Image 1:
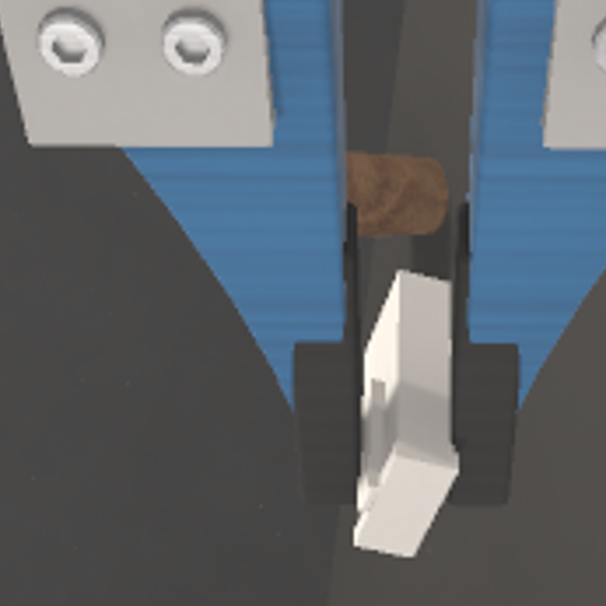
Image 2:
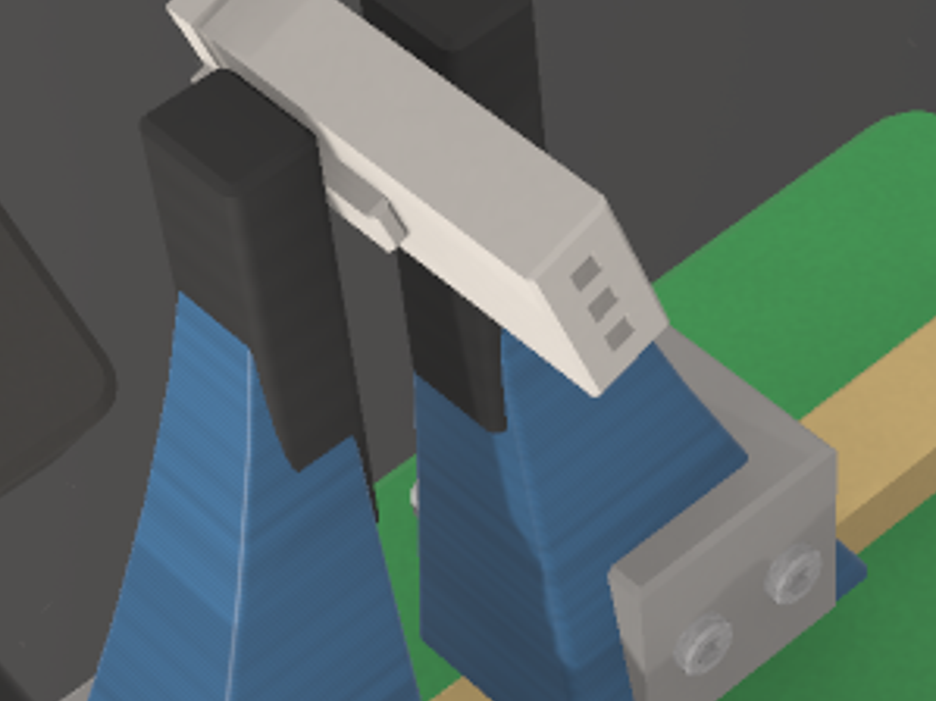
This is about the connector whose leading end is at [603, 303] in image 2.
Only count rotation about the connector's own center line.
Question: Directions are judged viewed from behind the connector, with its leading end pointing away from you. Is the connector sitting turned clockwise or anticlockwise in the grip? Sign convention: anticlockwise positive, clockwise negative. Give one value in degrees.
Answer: -18

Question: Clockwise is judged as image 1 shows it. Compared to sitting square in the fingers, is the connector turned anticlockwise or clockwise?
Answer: clockwise

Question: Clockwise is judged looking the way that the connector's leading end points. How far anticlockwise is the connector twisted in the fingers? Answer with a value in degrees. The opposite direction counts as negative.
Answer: -18

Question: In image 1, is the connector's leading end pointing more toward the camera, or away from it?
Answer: away
